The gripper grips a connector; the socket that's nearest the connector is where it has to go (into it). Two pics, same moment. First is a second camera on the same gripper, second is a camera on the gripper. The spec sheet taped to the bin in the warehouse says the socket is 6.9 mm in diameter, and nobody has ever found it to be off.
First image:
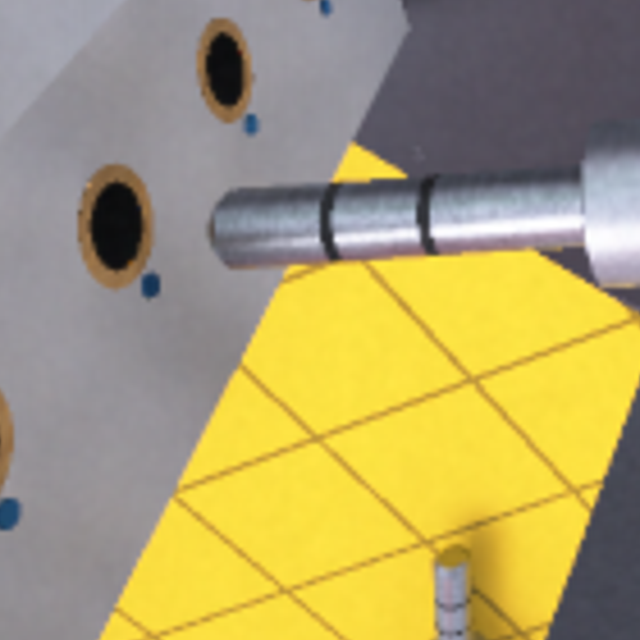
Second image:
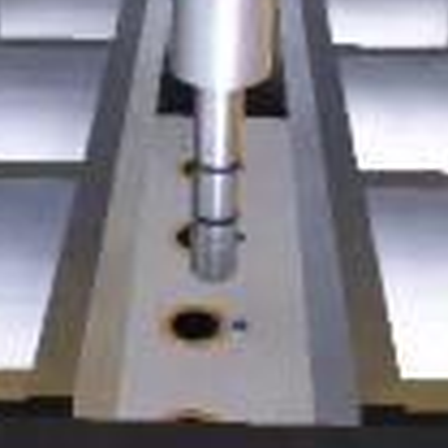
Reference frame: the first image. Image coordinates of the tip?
(223, 230)

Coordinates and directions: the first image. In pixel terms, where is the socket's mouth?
(117, 226)

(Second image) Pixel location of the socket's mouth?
(194, 325)

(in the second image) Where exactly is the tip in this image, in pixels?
(212, 274)

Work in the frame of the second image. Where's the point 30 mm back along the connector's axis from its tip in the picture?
(220, 67)

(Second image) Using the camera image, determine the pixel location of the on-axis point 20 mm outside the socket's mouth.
(196, 190)

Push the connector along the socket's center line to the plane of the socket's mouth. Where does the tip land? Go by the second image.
(211, 319)

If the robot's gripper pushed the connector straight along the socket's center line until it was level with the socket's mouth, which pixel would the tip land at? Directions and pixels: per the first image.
(136, 237)

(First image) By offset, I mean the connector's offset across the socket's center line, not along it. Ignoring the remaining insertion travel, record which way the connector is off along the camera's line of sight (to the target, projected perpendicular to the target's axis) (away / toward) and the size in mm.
Away, 2.5 mm

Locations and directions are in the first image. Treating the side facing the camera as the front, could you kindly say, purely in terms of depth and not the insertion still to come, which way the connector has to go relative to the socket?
Toward the front

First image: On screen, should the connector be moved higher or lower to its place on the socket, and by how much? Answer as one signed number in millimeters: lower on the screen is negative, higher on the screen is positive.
+1.0 mm

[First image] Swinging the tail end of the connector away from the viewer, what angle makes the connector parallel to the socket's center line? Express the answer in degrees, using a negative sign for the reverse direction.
-1

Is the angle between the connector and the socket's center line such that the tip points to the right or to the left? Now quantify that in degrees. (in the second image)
left, 1 degree
